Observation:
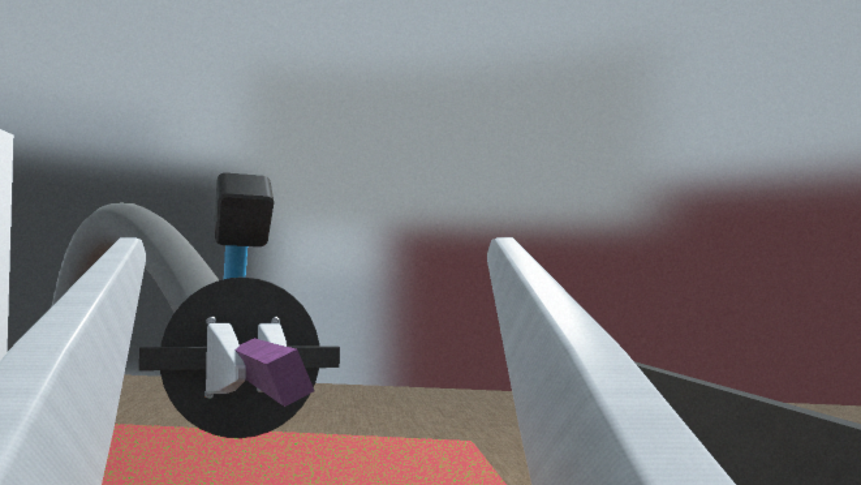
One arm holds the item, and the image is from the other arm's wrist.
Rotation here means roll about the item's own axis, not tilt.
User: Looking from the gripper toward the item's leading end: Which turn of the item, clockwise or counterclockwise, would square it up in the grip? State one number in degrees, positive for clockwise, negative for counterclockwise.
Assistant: -24
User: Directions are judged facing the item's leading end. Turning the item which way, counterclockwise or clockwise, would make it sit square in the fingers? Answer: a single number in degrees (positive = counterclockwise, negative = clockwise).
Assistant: -24
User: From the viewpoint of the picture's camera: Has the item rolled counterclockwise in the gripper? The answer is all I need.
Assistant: Yes
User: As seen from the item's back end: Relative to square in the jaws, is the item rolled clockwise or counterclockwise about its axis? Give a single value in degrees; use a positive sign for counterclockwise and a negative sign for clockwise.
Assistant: -24
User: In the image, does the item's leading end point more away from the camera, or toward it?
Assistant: Toward
